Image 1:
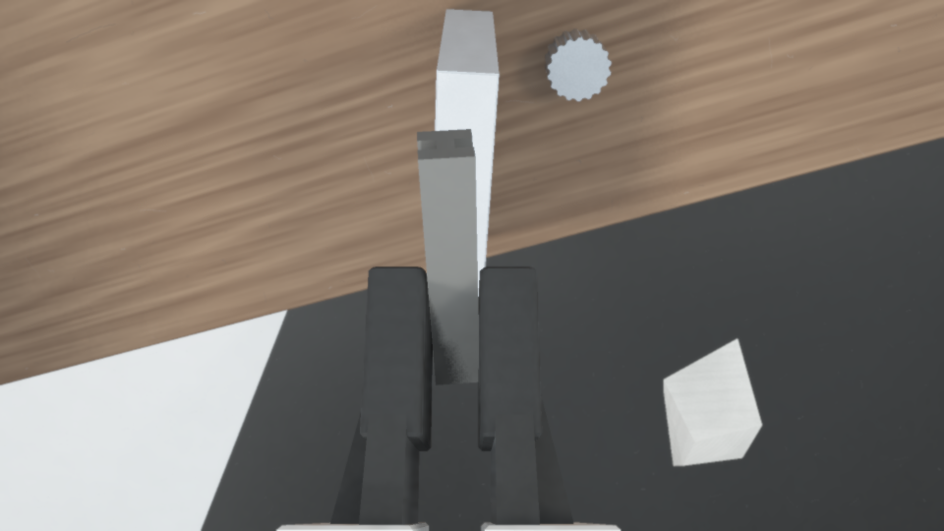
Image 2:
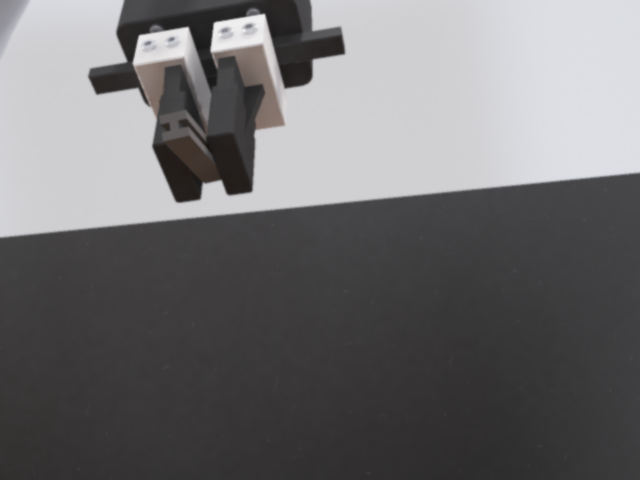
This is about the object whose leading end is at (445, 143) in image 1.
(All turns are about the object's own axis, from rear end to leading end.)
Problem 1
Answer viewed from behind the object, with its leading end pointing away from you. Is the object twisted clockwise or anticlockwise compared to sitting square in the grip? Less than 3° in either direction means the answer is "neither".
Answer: clockwise

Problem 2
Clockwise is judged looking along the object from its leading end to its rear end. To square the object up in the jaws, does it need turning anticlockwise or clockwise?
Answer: clockwise

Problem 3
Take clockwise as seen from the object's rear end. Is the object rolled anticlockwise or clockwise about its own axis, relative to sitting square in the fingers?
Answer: clockwise
